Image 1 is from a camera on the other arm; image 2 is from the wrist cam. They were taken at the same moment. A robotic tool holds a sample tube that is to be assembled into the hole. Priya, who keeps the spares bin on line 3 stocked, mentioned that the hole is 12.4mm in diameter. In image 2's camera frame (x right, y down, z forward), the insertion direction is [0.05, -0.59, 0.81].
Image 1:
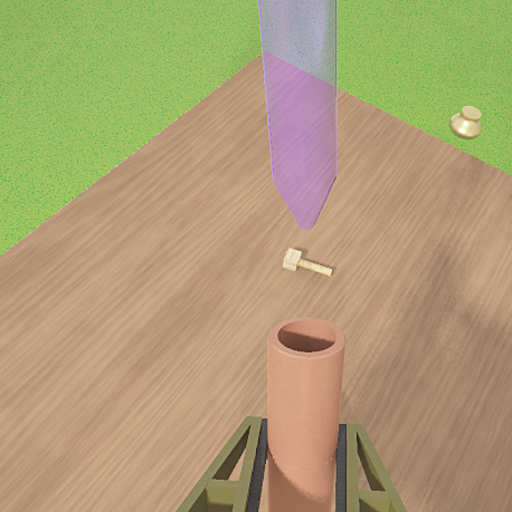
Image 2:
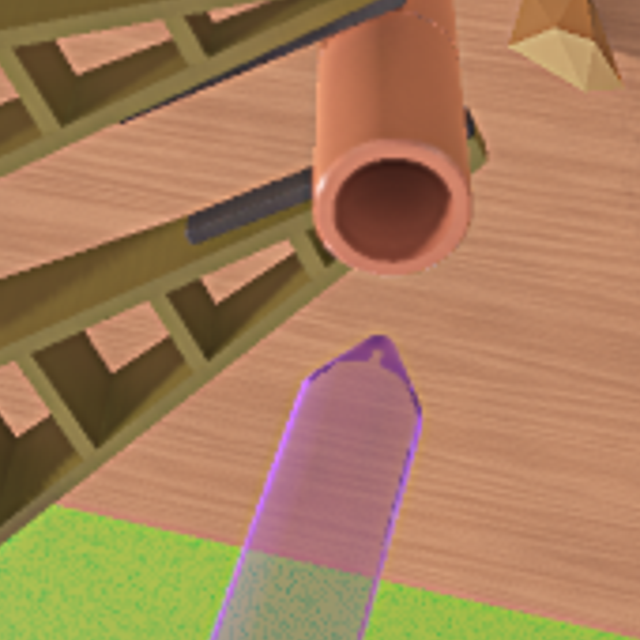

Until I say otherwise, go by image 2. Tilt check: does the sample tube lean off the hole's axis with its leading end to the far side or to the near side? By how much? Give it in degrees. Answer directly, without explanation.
1° to the near side

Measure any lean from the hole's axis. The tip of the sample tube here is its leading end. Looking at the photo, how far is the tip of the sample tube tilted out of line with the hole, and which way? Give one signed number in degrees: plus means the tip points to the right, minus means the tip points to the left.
11°

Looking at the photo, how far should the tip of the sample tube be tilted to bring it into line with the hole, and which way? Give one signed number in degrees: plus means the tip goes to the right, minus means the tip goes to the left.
-11°
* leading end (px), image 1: (306, 225)
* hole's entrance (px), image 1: (307, 335)
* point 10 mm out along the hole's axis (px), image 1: (308, 293)
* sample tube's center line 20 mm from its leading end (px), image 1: (302, 119)
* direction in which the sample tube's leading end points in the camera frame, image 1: [0.03, 0.74, 0.68]
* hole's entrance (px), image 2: (393, 211)
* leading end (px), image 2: (380, 346)
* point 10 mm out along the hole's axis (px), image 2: (394, 263)
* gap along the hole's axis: 24.9 mm
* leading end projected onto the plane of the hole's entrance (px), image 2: (377, 208)
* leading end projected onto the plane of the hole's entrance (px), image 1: (302, 338)
